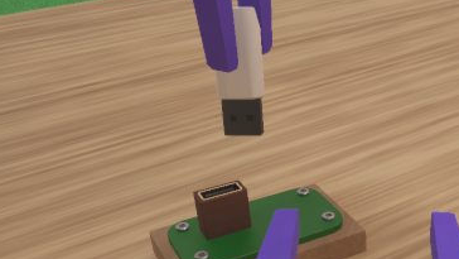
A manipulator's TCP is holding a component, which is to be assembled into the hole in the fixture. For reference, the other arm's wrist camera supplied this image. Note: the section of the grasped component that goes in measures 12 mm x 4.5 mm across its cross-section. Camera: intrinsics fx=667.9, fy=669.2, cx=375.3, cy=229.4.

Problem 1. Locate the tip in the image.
(244, 134)
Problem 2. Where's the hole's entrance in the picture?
(220, 191)
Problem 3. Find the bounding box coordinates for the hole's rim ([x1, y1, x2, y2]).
[199, 183, 240, 199]
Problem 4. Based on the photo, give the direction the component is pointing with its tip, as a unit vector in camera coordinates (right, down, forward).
[0.01, 0.93, 0.36]
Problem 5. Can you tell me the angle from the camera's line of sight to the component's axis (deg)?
77°
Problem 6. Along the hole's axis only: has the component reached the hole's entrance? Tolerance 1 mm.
no
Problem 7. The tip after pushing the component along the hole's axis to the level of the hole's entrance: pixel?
(249, 174)
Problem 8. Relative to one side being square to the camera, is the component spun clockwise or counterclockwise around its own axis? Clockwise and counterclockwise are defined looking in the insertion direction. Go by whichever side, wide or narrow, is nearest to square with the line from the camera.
clockwise
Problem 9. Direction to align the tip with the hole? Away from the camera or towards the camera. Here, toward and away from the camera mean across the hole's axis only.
towards
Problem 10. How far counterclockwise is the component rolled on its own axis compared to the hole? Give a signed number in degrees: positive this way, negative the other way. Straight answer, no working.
-32
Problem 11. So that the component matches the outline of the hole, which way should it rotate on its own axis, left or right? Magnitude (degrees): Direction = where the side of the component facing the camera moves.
right, 32°
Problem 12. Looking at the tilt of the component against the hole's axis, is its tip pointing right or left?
left
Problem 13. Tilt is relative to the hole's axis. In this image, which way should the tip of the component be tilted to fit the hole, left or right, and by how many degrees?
Right, 3 degrees
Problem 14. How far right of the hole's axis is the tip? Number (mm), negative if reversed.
10
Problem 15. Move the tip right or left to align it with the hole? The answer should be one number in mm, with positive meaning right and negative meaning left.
-10
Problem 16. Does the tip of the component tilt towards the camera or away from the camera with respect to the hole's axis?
towards
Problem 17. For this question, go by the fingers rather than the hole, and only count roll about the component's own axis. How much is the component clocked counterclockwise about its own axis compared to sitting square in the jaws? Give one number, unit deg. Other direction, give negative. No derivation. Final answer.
26
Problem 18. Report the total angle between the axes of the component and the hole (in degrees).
12°
